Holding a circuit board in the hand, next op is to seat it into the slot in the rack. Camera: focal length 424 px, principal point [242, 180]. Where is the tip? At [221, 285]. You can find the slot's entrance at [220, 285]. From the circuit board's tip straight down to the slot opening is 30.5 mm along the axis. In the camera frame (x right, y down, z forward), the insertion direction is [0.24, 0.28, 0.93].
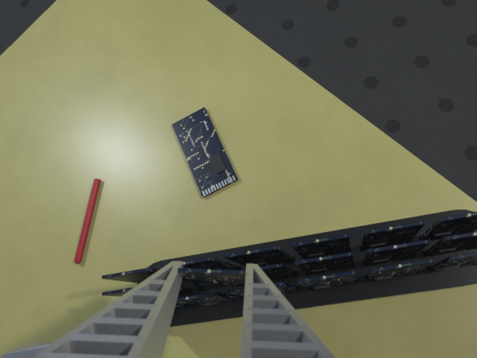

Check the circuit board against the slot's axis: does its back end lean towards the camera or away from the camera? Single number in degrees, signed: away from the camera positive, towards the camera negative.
-12.6
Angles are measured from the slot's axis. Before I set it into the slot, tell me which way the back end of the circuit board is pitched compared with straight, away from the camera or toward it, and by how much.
Toward the camera by 12.6°
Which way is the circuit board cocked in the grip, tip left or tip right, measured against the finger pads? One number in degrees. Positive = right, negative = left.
0.0
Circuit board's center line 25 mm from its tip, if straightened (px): [205, 283]
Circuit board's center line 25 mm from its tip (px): [218, 280]
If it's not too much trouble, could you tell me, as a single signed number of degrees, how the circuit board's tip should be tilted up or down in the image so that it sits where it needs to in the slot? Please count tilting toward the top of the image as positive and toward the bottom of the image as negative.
+4.5°
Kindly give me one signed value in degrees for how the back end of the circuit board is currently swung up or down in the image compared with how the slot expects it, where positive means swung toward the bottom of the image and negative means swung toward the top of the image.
-4.5°
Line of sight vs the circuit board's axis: 6.4°
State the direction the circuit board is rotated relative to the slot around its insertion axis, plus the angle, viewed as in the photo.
clockwise, 9.4°
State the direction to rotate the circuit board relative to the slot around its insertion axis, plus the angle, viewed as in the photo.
counterclockwise, 9.4°
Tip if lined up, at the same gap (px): [203, 282]
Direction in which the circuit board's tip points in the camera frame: [0.02, 0.33, 0.94]
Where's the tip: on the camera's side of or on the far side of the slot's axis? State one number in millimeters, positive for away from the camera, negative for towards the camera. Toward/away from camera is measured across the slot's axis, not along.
-9.9
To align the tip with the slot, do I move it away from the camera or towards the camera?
Away
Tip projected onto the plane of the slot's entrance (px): [236, 288]
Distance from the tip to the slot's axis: 9.9 mm
